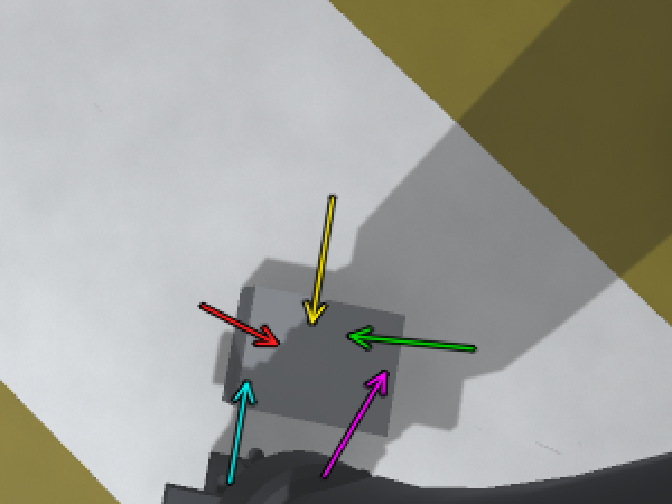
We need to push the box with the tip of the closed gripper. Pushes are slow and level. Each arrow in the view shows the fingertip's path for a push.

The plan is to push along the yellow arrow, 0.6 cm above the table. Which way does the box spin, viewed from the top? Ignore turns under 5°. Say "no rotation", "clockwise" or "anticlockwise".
no rotation
